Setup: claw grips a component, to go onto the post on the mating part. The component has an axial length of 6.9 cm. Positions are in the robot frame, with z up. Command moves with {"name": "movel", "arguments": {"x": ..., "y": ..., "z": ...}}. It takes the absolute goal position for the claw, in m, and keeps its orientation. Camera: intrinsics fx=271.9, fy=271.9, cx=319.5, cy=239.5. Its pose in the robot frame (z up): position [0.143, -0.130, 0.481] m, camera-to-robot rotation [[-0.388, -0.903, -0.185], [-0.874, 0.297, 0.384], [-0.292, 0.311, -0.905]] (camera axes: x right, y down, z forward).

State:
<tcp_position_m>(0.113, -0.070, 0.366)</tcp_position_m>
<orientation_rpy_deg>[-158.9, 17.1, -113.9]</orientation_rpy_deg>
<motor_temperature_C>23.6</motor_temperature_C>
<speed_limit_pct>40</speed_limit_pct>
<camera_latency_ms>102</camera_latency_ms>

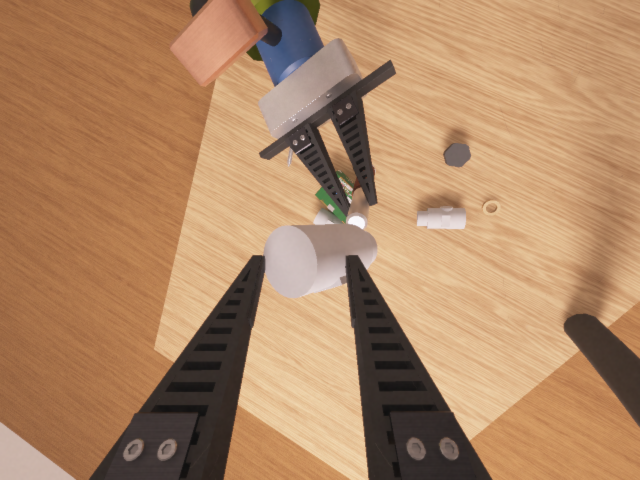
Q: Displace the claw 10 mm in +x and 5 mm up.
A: {"name": "movel", "arguments": {"x": 0.123, "y": -0.070, "z": 0.371}}
